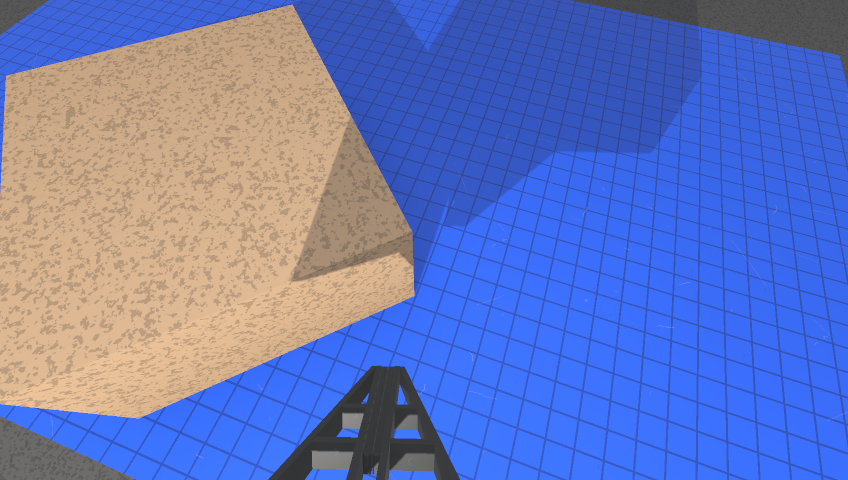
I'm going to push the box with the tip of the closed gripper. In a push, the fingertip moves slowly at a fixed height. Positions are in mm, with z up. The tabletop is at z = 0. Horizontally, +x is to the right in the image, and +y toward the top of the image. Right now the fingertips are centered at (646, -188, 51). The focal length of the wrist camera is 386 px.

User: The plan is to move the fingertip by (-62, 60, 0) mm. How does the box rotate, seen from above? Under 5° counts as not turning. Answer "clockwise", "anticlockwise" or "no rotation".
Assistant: no rotation

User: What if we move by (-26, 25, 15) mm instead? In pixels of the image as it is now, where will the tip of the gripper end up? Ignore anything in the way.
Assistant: (303, 278)

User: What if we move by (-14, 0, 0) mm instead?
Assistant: (343, 373)

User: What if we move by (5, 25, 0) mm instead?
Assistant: (406, 296)

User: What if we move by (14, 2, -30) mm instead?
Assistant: (429, 381)
